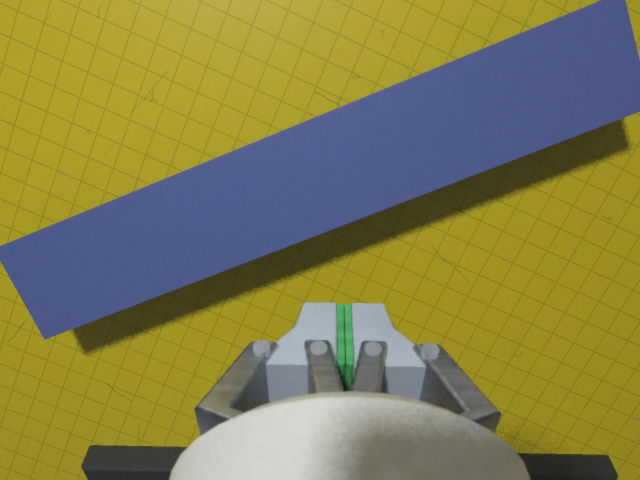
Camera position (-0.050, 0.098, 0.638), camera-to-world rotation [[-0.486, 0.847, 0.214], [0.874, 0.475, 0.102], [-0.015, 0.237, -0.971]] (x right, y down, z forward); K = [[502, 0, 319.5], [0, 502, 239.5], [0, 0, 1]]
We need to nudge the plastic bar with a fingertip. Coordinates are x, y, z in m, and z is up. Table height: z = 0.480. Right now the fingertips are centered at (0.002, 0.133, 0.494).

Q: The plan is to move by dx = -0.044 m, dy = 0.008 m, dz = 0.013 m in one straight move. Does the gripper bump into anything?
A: No

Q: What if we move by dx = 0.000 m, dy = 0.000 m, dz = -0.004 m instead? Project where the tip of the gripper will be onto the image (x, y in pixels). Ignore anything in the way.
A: (342, 319)

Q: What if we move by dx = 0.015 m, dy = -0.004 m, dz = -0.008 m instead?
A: (309, 346)

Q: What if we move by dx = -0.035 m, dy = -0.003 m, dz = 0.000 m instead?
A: (393, 225)
